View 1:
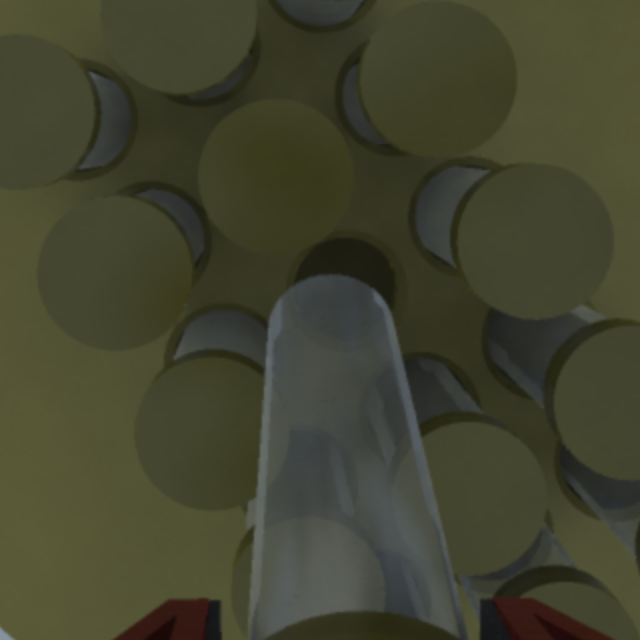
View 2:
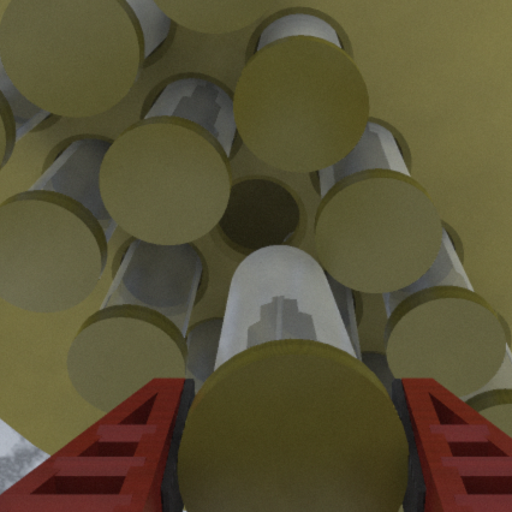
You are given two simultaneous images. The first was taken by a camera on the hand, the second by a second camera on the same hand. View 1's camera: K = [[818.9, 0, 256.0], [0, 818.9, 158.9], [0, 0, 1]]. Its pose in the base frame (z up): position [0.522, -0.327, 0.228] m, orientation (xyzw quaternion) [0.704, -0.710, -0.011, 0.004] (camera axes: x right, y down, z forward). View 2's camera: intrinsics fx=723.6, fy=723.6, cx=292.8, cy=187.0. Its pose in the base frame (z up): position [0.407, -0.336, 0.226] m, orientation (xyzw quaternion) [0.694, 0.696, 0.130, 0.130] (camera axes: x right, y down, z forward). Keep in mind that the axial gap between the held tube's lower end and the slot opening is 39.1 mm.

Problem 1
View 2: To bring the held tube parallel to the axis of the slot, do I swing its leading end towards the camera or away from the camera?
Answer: Towards
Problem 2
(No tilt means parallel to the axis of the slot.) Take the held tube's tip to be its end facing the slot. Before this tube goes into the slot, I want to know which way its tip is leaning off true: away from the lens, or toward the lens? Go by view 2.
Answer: Away from the lens
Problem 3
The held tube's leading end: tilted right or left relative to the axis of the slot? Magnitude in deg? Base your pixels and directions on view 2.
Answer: Left, 1°
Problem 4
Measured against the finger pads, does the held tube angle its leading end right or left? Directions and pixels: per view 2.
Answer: Left
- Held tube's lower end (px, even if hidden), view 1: (330, 329)
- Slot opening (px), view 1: (346, 290)
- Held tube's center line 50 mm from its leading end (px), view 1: (346, 528)
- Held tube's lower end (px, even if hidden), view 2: (279, 292)
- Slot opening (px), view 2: (257, 221)
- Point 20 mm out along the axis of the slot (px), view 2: (253, 254)
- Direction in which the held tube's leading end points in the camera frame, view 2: [-0.04, -0.10, 0.99]
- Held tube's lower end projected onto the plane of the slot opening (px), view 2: (281, 222)
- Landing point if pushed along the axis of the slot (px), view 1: (316, 290)
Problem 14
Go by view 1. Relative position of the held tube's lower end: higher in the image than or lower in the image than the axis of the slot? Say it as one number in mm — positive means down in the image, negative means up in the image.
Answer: 0
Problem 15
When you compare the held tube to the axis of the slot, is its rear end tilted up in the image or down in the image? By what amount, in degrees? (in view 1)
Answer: Down, 15°
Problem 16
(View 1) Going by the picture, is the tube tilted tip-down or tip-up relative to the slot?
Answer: tip-up
